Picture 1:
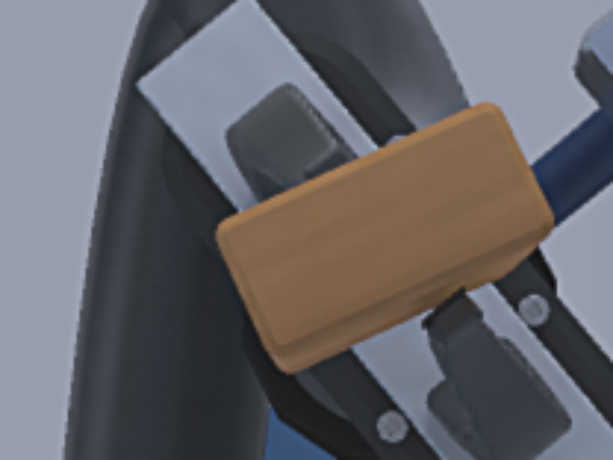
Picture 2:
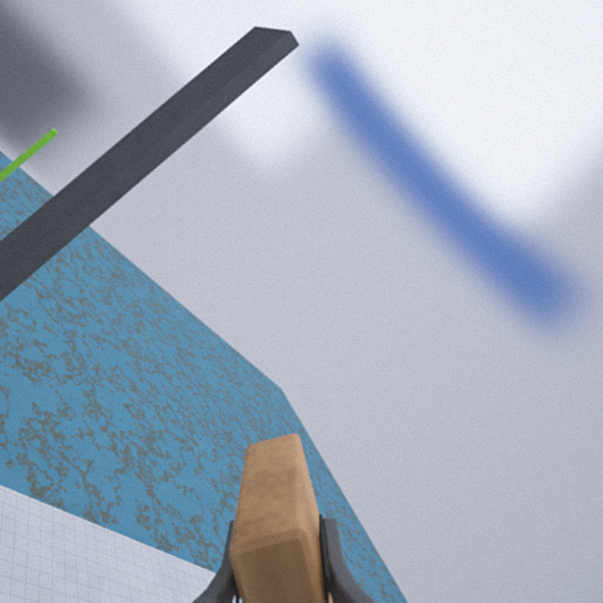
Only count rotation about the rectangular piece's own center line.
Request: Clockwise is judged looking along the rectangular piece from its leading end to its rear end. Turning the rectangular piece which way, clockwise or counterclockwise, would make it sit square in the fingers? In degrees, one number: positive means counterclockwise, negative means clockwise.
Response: 15

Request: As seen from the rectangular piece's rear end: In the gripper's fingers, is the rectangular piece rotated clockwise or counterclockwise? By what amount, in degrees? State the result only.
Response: 15° counterclockwise

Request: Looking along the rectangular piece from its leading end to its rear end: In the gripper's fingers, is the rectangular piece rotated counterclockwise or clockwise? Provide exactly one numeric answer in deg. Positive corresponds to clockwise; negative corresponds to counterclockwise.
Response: 15

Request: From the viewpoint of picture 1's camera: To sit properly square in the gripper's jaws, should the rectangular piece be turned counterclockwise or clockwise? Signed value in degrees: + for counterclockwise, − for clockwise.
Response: 15
